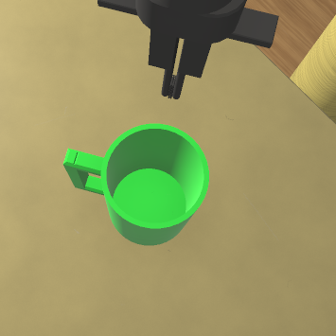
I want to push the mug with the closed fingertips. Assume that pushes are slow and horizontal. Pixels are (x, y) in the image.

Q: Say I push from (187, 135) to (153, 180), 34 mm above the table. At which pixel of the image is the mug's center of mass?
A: (143, 191)

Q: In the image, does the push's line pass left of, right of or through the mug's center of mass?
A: Through it

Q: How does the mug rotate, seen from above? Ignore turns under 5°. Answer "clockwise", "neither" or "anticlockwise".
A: neither
